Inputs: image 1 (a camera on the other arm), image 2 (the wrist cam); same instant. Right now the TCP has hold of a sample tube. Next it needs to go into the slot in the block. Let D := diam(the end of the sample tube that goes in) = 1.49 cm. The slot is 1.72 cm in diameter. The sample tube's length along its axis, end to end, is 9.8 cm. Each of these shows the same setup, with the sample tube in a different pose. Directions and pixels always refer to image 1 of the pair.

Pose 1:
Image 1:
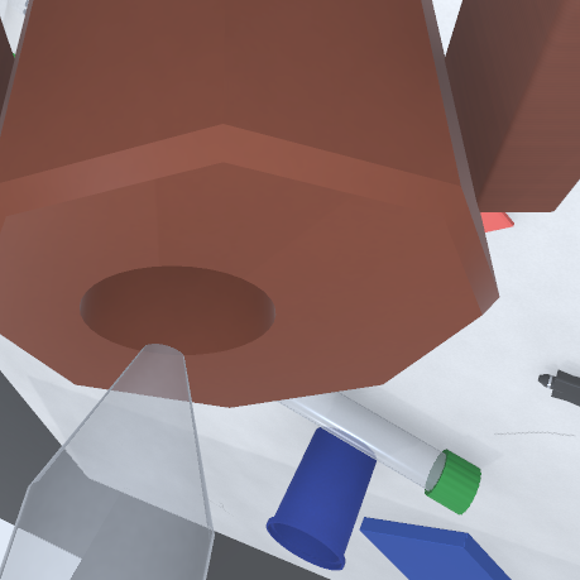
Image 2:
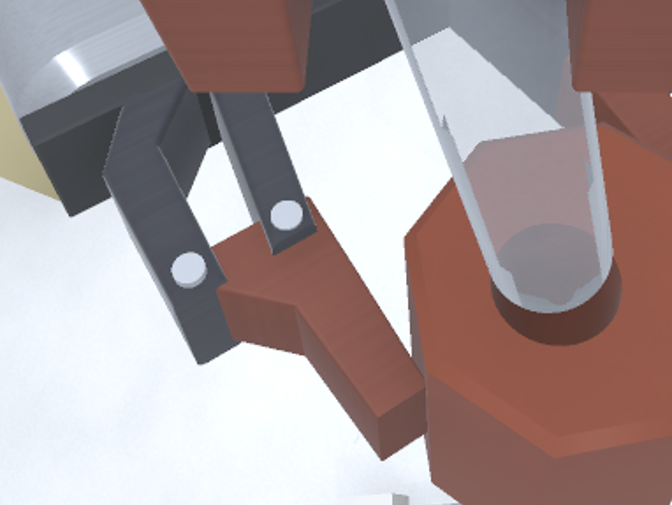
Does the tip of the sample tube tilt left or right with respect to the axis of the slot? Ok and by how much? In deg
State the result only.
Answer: Right, 11°
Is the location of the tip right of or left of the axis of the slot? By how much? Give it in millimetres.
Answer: Left, 1.1 mm
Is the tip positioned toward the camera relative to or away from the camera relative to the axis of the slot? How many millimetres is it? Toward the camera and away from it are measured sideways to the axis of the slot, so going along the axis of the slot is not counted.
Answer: Away, 2.2 mm
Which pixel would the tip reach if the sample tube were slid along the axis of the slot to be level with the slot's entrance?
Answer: (165, 325)

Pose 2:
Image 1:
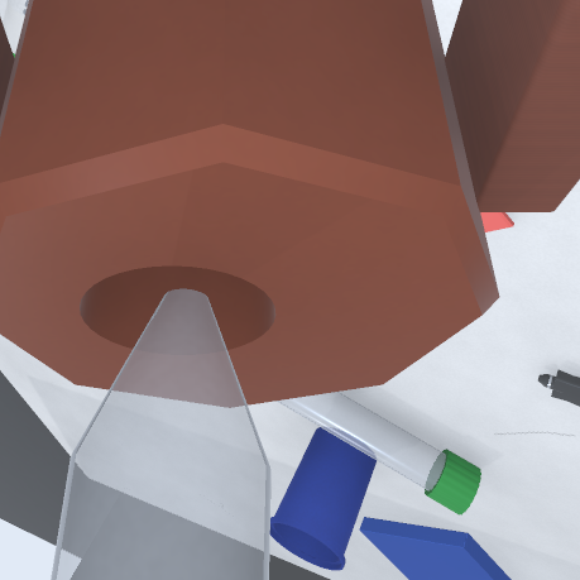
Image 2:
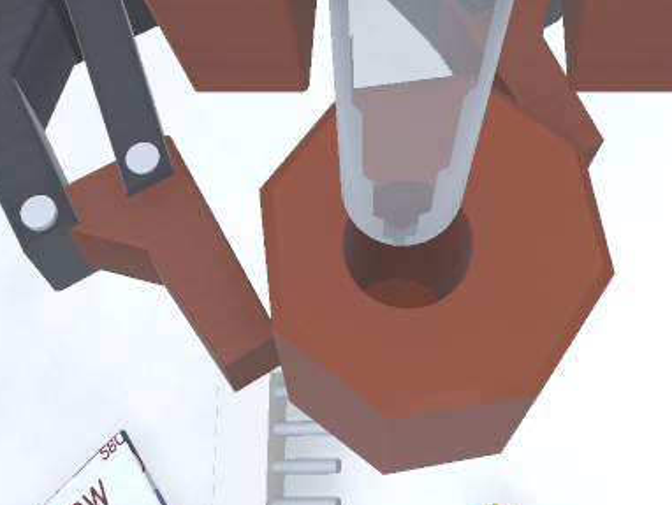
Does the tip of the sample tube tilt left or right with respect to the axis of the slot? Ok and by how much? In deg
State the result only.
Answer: Right, 2°
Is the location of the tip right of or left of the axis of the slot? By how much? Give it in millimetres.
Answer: Right, 0.6 mm
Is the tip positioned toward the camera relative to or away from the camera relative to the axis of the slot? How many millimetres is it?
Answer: Toward, 3.7 mm
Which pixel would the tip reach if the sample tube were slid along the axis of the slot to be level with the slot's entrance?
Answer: (186, 295)

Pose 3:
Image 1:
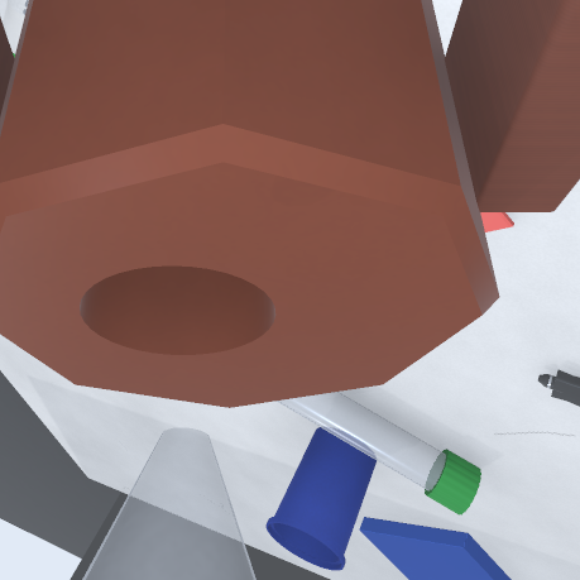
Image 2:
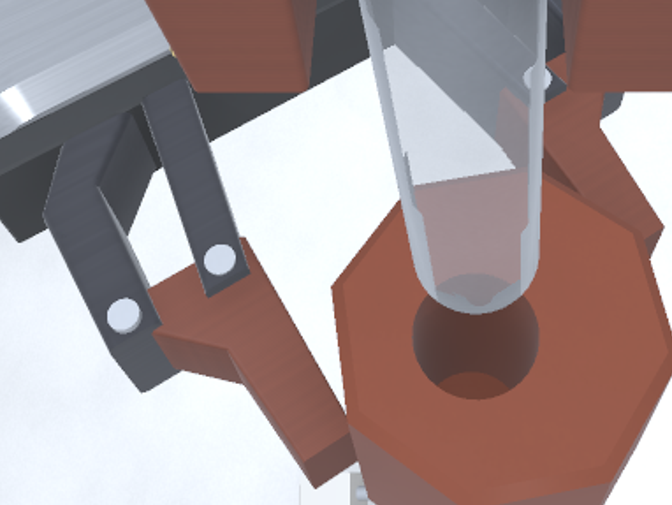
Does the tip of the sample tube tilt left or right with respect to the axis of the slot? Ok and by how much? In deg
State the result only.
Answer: Right, 3°
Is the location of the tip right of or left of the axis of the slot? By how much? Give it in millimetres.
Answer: Right, 1.1 mm
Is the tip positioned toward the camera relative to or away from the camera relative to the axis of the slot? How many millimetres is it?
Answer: Toward, 1.3 mm
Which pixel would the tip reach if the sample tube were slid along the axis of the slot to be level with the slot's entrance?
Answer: (191, 308)

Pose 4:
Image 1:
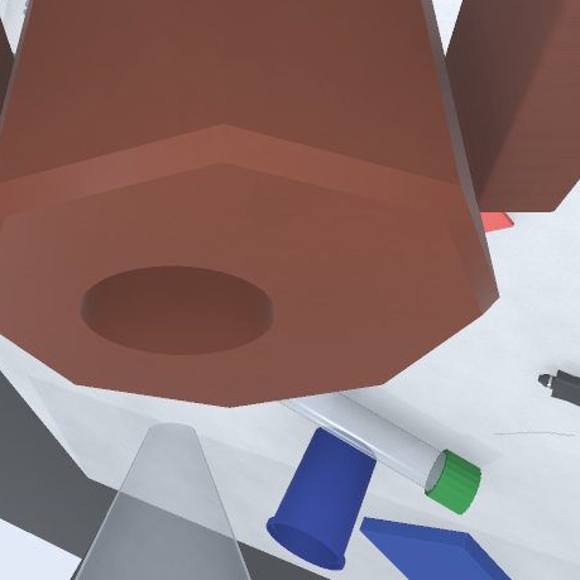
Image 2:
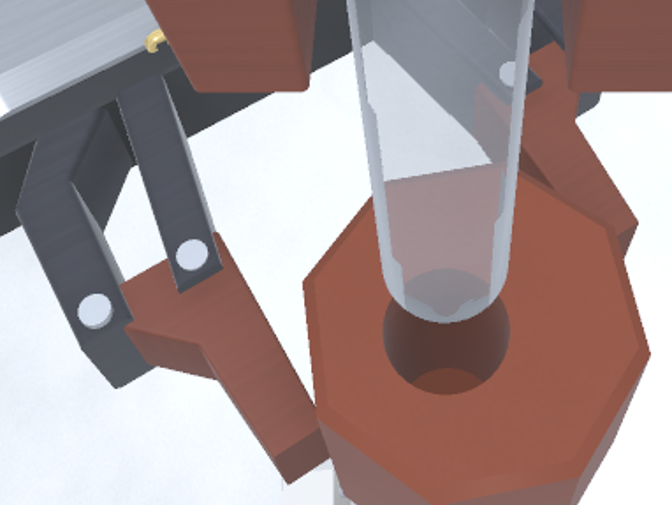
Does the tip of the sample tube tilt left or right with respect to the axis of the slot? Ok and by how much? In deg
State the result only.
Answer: 0°
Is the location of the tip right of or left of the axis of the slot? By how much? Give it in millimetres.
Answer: 0.0 mm
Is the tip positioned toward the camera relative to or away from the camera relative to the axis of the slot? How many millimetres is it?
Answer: 0.0 mm
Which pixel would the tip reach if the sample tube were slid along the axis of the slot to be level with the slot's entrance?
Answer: (178, 314)

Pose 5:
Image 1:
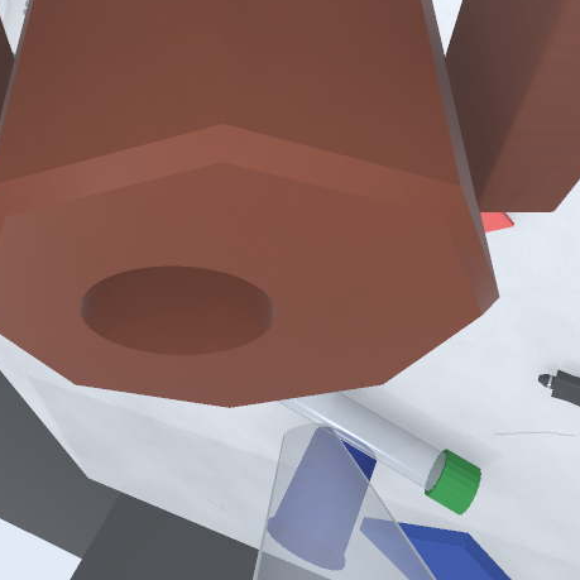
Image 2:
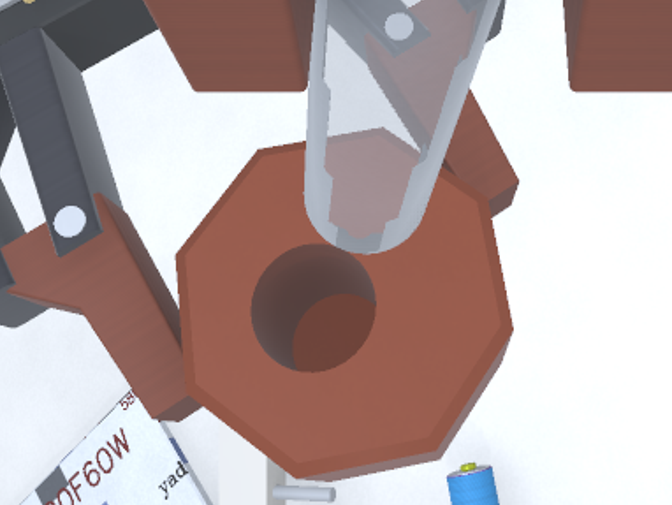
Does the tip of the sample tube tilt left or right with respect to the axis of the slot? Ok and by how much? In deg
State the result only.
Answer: Left, 9°
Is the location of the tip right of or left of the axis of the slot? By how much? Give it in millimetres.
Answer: Right, 10.5 mm
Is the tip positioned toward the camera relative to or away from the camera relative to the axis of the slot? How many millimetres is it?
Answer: Toward, 3.6 mm
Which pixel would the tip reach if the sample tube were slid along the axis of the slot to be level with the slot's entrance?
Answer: (300, 295)
